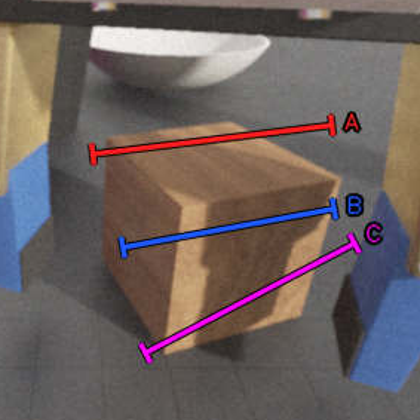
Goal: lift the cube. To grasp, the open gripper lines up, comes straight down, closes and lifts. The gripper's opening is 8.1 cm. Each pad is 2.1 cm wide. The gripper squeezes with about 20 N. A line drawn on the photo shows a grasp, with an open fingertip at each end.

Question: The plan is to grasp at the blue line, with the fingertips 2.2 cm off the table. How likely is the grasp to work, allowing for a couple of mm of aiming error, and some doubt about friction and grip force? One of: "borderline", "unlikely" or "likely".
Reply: likely
